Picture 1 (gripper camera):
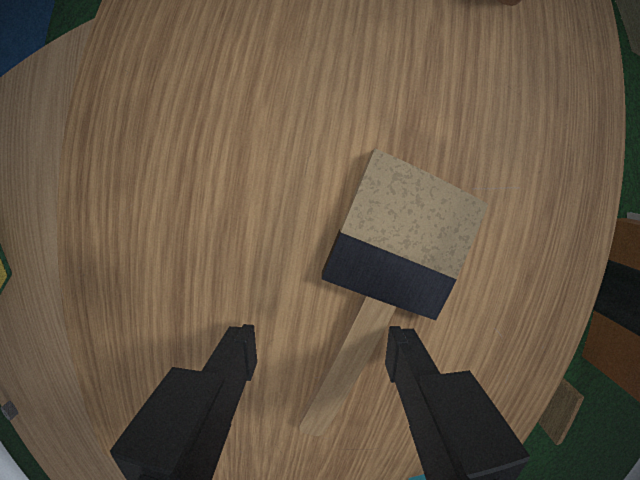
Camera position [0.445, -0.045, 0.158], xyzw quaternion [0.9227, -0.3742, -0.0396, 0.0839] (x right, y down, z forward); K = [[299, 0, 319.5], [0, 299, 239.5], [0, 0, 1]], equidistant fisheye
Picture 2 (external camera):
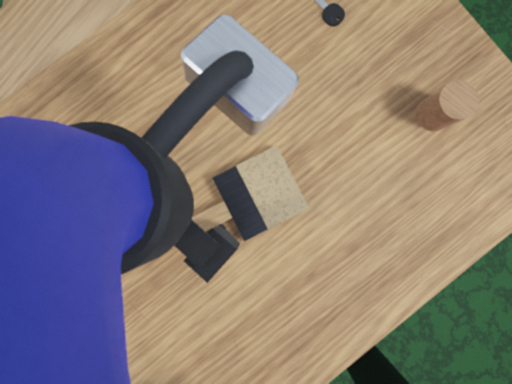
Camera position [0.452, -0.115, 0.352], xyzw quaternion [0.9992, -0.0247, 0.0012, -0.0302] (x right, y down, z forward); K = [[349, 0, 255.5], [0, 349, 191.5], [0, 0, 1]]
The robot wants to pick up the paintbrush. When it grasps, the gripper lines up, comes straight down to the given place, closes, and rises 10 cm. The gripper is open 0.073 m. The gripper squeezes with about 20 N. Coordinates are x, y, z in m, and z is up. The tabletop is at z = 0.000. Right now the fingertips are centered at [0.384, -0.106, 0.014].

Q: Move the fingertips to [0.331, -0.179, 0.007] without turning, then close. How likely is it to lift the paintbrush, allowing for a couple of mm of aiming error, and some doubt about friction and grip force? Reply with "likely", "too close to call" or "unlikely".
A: unlikely

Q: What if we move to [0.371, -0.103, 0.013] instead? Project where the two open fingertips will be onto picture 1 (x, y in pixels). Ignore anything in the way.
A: [237, 353] and [364, 356]

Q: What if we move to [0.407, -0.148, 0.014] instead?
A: [337, 366] and [455, 359]
